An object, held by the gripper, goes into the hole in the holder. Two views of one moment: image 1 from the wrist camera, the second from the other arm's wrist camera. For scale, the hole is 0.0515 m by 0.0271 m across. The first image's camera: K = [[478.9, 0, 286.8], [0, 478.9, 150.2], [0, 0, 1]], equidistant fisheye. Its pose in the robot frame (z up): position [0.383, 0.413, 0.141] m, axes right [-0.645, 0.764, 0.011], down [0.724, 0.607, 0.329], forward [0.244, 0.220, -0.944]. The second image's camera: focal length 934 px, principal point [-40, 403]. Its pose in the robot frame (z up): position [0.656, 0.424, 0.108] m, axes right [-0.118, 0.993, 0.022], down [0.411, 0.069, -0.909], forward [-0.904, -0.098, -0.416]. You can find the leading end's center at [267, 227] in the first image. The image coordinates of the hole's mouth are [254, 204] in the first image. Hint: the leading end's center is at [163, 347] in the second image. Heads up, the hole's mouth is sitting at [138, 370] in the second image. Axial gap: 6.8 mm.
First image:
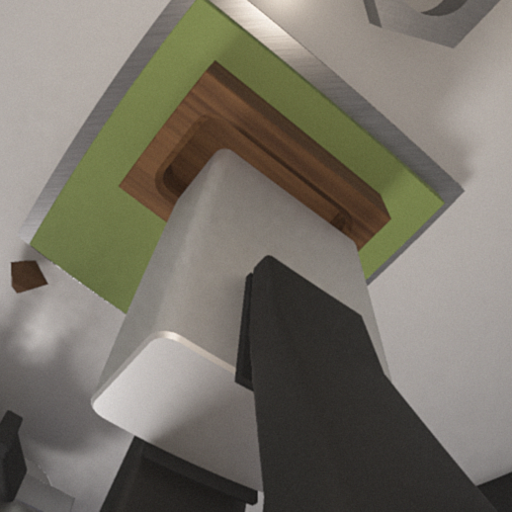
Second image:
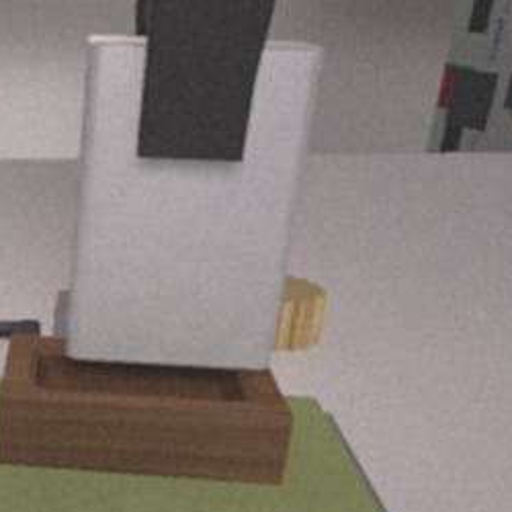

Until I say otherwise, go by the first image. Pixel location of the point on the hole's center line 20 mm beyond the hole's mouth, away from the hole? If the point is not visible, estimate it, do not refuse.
[250, 239]

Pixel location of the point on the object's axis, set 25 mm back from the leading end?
[264, 279]

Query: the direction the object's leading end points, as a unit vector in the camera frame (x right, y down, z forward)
[-0.01, -0.33, 0.94]

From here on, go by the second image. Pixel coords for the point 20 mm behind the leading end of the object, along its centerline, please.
[172, 270]

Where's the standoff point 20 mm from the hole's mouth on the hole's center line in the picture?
[147, 295]

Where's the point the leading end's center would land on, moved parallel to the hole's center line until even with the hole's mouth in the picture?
[160, 373]

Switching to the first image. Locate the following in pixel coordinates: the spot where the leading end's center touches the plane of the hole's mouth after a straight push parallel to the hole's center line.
[268, 216]

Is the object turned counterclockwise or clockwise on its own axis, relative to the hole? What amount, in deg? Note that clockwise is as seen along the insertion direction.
1° counterclockwise

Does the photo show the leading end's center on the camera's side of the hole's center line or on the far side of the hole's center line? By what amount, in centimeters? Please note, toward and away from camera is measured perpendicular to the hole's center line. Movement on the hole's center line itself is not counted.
0.34 cm to the far side

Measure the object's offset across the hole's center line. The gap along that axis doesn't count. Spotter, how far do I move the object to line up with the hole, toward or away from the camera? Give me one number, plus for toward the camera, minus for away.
+3.4 mm

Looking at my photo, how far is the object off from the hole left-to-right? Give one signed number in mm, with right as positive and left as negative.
+4.2 mm

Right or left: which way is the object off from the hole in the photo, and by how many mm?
Right, 4.2 mm

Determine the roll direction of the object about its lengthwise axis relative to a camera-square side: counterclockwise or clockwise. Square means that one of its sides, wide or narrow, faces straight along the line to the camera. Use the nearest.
Clockwise

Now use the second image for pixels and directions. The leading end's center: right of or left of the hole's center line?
Right

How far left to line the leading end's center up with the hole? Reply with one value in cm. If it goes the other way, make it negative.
+0.54
